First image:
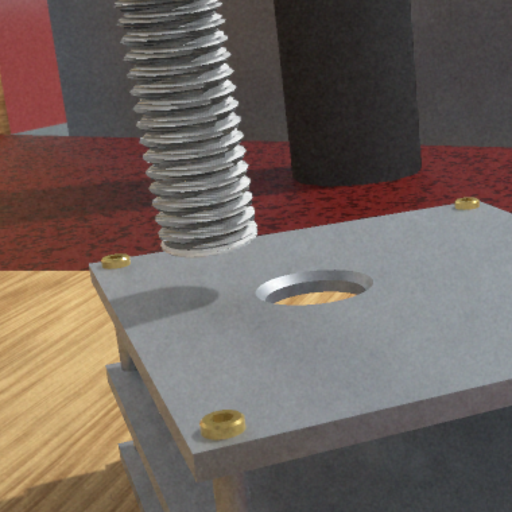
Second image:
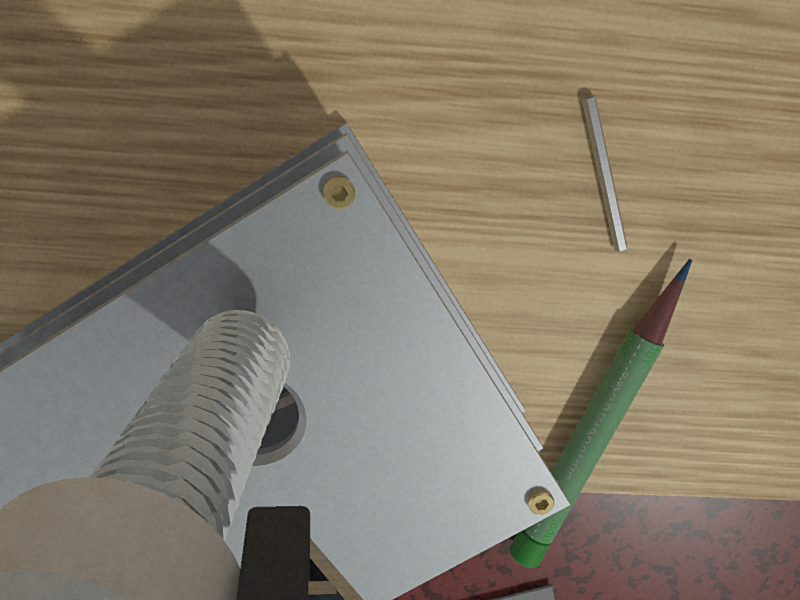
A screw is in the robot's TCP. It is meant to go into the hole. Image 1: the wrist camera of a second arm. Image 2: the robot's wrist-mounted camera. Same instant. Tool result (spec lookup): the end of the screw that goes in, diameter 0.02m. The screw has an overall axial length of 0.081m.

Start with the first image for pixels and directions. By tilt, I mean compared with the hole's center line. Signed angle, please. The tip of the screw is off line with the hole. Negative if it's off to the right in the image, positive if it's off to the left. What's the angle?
-2°

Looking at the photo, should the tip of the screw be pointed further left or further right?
It should be pointed further left.

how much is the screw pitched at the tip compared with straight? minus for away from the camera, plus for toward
-5°

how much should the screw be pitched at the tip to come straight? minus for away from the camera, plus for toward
+5°

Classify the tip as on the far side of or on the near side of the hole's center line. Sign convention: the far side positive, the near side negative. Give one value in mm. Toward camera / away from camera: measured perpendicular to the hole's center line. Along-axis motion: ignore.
7

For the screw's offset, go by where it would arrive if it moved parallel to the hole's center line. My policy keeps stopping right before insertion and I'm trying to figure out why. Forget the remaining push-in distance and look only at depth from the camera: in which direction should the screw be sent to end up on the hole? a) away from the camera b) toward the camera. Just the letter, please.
b

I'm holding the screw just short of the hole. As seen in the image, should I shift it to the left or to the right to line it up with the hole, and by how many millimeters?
To the right, 20 mm

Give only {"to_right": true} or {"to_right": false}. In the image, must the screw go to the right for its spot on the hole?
{"to_right": true}

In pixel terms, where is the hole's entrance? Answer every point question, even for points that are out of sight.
(314, 286)

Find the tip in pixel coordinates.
(210, 241)

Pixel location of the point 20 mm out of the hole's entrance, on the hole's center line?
(304, 189)

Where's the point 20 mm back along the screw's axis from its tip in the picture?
(193, 145)

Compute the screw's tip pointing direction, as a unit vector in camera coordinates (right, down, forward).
[0.09, 0.92, 0.38]

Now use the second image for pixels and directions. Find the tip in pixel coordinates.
(242, 354)

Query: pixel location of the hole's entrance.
(252, 420)

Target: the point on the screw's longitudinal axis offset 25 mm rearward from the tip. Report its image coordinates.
(207, 417)

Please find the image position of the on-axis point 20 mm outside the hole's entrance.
(240, 472)

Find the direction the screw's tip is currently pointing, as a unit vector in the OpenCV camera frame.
[0.03, -0.35, 0.94]

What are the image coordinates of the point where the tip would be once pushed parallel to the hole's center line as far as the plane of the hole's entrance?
(248, 334)

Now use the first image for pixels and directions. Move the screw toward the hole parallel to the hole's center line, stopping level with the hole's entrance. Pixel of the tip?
(216, 288)
